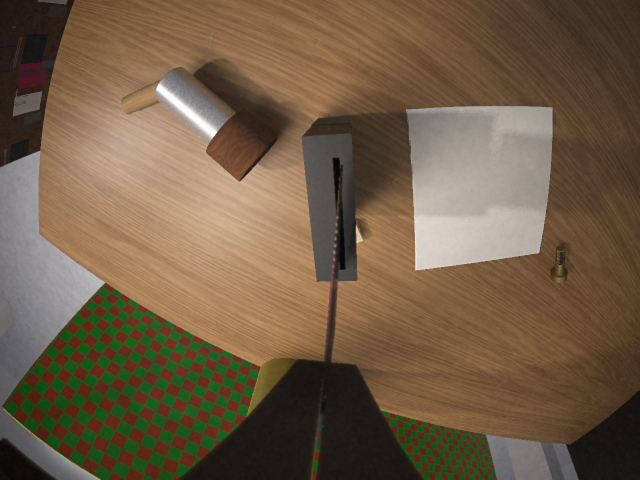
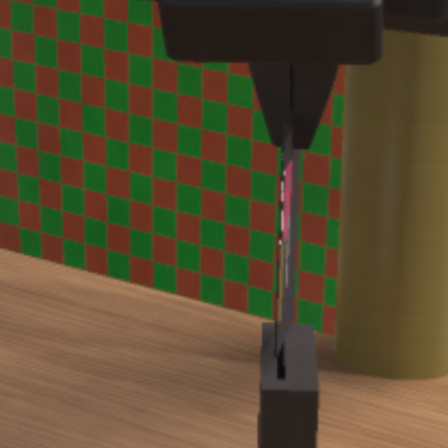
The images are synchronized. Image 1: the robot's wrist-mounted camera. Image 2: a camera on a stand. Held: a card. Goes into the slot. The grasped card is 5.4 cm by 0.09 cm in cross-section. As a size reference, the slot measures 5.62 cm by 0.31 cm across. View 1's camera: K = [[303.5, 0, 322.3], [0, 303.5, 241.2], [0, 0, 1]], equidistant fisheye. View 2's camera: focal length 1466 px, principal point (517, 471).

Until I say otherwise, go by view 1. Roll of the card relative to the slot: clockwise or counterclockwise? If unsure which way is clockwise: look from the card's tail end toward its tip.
Clockwise
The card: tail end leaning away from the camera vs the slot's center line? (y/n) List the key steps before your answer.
Tip at (336, 224)
50 mm back along its center line: (331, 301)
If it were straight, that would be at (331, 295)
The difference has a component of 6.3 px away from the camera
At about 2.61 px/mm, that's 6.3 / 2.61 = 2.4 mm
Its tail end leans asin(2.4 / 50) = 3° that way, so its tip points towards the camera
=> Yes
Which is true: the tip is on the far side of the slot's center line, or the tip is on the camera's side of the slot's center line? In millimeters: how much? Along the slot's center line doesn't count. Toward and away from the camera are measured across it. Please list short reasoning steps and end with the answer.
View 1: tip at (336, 224), slot at (339, 218)
View 2: tip at (284, 337), slot at (280, 353)
Let g be the gap along the axis, d the offset away from view 1's camera, and s the offset to the right in view 1
s ≈ -1.2 mm
In view 1 it looks 2.7 mm out along the axis: 0.4 g + 0.92 d + 0.01 s = 2.7
In view 2 it looks 6.0 mm out along the axis: 0.94 g + 0.35 d + 0.03 s = 6.0
Solving: g = 6.4 mm, d = 0.2 mm
=> Far side, 0.2 mm
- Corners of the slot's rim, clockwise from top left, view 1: (332, 157), (339, 157), (345, 269), (339, 269)
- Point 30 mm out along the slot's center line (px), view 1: (337, 250)
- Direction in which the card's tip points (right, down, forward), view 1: [0.07, -0.51, 0.86]
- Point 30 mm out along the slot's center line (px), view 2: (283, 279)
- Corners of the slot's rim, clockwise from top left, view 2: (276, 328), (283, 328), (285, 379), (277, 379)
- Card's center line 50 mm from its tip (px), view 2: (289, 210)
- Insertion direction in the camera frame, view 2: [-0.10, 0.90, 0.41]
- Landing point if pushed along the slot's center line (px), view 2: (283, 353)
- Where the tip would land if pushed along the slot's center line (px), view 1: (337, 218)
